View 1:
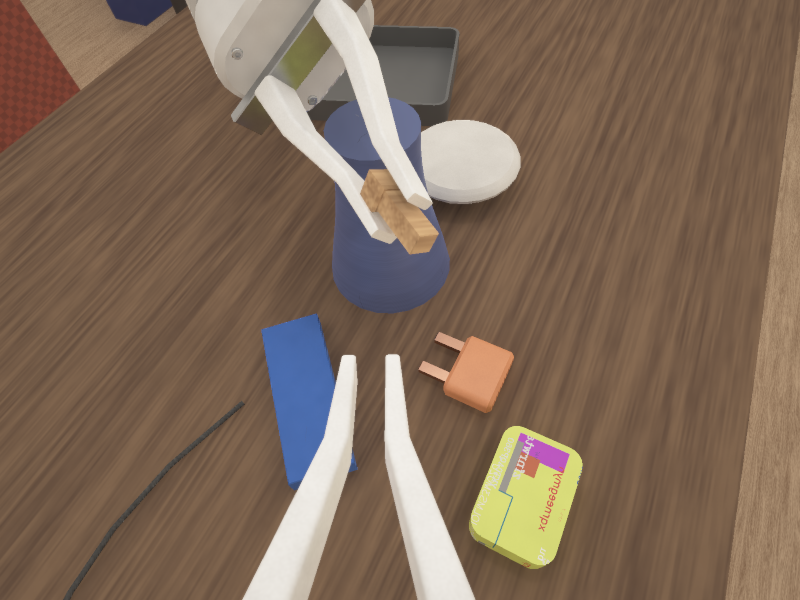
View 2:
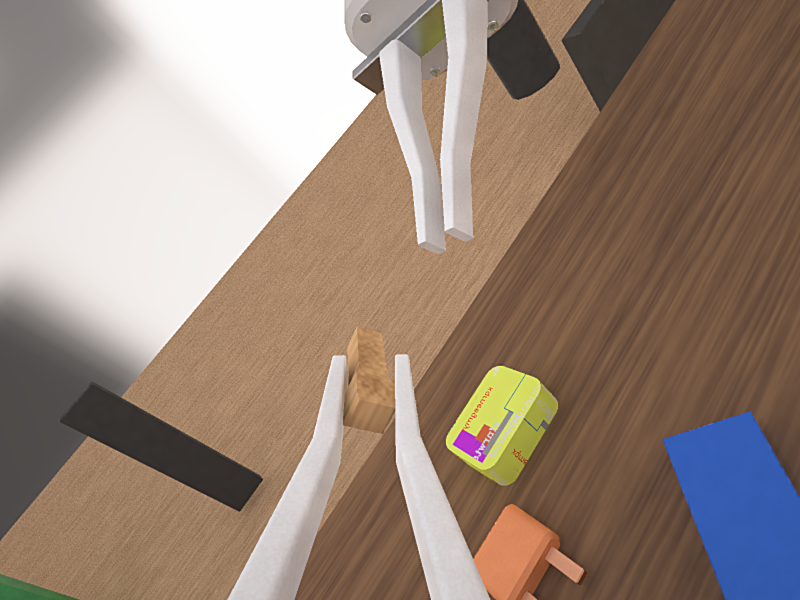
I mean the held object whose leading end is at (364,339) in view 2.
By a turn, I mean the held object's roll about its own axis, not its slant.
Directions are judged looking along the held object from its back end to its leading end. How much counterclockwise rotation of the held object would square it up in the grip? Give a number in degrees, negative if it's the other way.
23
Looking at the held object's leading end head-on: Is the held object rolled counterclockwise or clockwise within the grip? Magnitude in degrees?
counterclockwise, 23 deg
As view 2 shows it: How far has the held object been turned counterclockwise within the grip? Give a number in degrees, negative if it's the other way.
-23
